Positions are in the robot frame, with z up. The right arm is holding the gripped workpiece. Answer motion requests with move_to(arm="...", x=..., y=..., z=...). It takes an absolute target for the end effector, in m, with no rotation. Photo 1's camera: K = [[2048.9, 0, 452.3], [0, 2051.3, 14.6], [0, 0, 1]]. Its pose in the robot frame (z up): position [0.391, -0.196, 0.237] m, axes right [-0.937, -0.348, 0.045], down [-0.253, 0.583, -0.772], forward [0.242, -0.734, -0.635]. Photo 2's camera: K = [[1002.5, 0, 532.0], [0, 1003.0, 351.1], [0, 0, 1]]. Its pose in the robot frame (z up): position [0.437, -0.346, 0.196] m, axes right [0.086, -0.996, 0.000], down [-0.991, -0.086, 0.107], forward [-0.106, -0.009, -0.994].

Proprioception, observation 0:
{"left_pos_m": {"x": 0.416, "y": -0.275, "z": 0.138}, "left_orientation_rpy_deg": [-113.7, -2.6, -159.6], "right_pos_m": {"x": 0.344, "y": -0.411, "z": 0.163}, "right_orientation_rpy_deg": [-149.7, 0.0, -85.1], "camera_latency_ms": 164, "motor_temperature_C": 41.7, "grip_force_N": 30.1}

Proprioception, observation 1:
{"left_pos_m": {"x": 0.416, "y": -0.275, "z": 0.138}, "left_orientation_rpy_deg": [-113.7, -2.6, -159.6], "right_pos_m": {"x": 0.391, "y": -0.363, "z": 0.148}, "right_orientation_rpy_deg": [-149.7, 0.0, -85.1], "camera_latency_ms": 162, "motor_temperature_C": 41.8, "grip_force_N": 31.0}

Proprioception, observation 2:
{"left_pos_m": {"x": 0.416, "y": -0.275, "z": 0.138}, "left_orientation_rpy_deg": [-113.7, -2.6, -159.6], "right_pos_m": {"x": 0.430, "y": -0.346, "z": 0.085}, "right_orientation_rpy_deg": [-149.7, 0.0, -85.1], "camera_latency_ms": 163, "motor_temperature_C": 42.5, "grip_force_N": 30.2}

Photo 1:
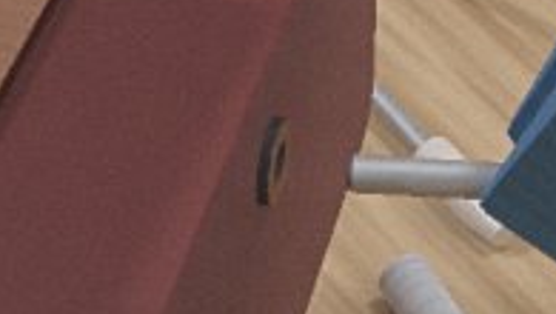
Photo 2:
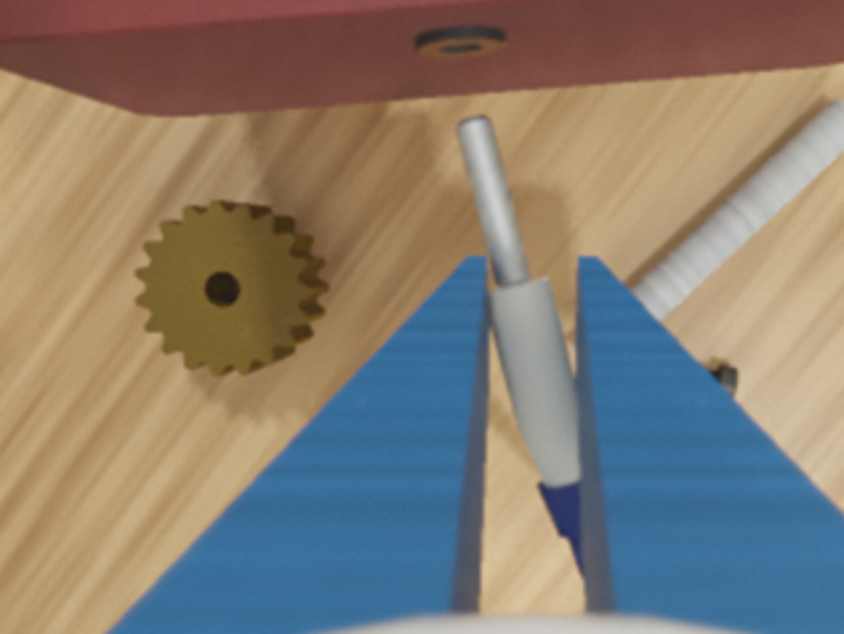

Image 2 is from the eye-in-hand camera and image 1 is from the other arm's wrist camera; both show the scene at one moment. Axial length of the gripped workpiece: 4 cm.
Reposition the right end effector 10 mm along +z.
move_to(arm="right", x=0.430, y=-0.346, z=0.095)
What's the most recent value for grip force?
30.2 N
